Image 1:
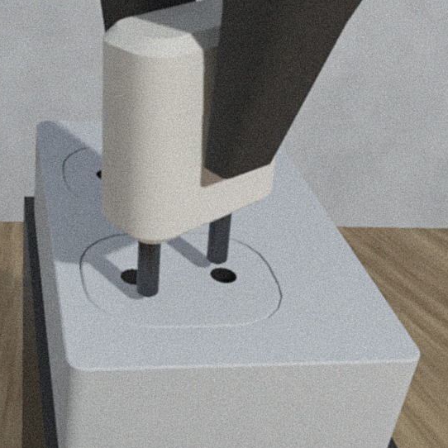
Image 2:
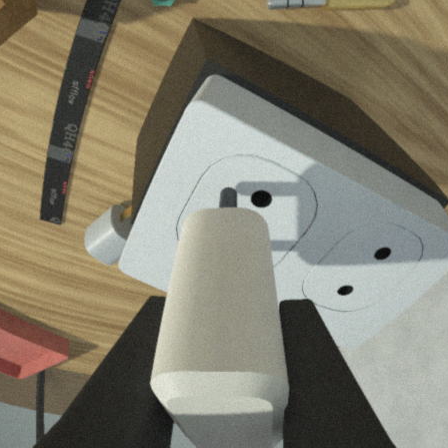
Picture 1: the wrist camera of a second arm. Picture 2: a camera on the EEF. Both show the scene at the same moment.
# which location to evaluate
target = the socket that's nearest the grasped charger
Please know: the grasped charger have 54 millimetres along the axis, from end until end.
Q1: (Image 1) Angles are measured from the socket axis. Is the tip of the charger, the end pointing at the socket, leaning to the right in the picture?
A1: Yes
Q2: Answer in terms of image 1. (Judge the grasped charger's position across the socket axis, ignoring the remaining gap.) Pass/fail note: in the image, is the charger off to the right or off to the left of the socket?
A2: Off to the right
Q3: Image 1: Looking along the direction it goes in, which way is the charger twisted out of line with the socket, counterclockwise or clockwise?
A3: It's twisted 31° counterclockwise out of line.
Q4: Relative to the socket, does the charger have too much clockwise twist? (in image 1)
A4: No.
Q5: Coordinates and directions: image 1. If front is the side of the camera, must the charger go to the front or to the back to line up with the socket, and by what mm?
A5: To the back, 3.6 mm.
